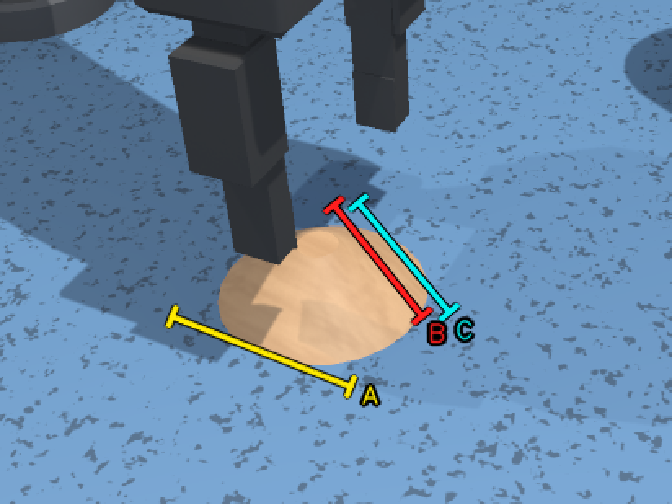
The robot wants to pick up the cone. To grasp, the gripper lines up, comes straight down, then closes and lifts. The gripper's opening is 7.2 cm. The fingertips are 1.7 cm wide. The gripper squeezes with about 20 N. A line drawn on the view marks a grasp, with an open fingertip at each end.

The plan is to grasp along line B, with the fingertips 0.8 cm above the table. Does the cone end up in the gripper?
No
